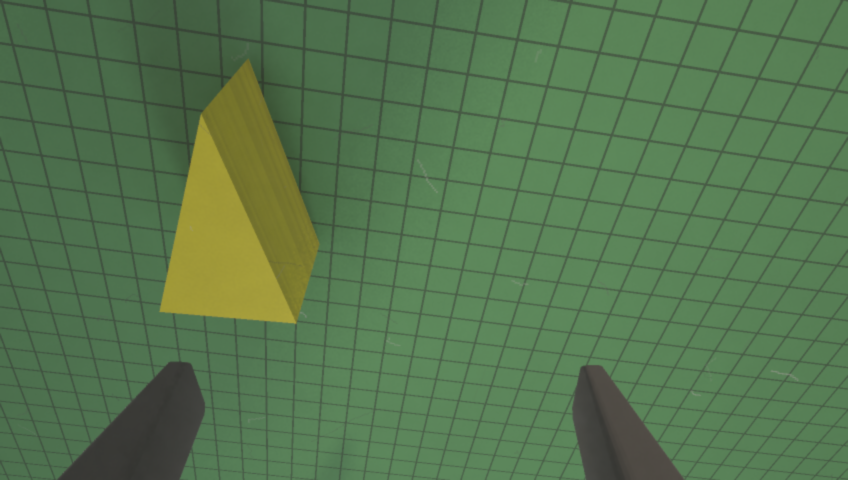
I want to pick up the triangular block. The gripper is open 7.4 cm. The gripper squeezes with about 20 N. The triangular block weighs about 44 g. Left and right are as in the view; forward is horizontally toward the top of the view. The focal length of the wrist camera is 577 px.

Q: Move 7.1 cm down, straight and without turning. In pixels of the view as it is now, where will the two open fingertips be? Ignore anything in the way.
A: [279, 198] and [529, 198]

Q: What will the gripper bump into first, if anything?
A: The triangular block

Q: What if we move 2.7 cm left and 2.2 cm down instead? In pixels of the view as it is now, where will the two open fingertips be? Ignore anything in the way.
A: [113, 306] and [435, 308]

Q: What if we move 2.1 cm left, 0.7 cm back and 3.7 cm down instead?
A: [174, 289] and [462, 291]

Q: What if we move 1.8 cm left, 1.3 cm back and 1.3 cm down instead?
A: [152, 378] and [476, 381]
